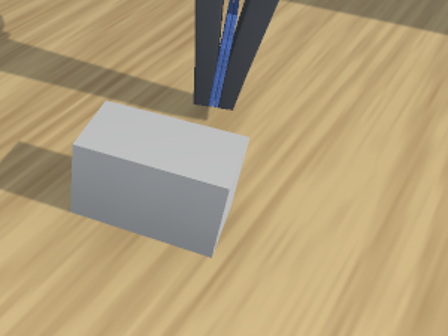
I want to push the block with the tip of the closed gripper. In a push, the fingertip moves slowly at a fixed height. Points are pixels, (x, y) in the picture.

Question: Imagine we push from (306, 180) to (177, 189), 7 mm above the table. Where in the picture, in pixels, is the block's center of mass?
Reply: (156, 176)

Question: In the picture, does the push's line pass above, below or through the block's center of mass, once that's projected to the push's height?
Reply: Through it

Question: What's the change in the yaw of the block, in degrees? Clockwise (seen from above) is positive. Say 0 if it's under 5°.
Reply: 0
